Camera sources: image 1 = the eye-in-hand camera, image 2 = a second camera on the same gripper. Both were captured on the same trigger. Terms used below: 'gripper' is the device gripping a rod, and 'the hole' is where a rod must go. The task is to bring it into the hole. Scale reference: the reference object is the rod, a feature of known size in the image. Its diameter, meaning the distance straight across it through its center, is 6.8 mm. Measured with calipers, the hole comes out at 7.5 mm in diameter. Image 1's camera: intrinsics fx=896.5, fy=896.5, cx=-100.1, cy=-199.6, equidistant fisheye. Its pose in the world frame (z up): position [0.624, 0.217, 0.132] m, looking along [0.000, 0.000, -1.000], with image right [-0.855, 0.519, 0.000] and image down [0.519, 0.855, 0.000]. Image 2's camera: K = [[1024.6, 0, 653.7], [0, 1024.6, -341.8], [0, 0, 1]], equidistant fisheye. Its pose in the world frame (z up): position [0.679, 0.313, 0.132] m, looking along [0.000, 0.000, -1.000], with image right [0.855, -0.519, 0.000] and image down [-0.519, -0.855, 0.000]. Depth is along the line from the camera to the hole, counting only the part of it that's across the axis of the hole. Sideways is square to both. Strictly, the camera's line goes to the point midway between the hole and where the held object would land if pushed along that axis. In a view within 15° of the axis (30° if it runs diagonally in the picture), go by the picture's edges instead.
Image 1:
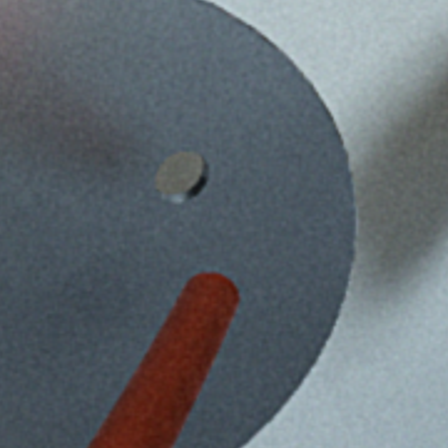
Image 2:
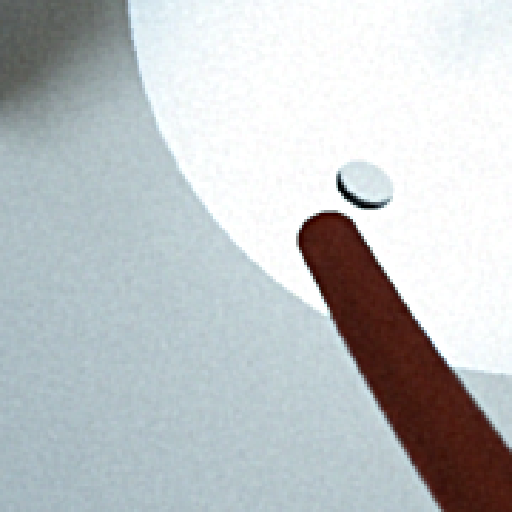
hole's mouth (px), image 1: [182, 177]
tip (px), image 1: [210, 297]
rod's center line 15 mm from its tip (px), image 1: [173, 370]
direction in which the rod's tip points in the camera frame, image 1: [0.53, -0.01, 0.85]
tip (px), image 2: [327, 238]
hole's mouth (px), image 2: [364, 185]
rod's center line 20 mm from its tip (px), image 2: [393, 351]
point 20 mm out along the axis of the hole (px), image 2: [315, 275]
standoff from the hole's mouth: 21 mm
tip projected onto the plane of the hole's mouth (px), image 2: [380, 144]
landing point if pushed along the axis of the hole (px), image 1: [160, 217]
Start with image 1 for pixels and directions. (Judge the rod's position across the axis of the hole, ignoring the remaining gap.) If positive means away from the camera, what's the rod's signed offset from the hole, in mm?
+3 mm
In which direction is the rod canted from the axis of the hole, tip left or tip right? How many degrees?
right, 26°
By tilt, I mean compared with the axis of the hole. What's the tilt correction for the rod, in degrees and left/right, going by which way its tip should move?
26° left
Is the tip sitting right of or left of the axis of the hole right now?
left
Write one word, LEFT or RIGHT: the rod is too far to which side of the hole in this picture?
LEFT
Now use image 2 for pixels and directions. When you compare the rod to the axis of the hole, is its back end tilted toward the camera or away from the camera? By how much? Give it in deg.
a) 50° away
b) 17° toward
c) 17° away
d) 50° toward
b
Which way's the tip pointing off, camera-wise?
Away from the camera.
